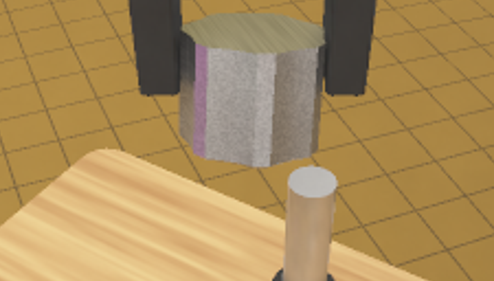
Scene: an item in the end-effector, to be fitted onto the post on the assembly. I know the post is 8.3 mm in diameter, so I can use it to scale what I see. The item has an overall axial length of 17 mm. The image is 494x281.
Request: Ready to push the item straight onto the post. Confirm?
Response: Not yet. Swing the item's tail end 15° nearer to the camera, pivoting on its bottom. Move the item 0.010 m to the right and 0.006 m further from the camera. Then slide it straight on.
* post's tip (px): [312, 181]
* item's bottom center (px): [250, 138]
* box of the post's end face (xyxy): [288, 166, 337, 197]
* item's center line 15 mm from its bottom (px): [254, 46]
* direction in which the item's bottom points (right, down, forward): [-0.04, 0.90, 0.43]
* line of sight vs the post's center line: 50°
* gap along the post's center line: 0.013 m
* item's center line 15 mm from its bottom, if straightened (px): [252, 57]
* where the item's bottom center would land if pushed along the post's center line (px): [249, 202]
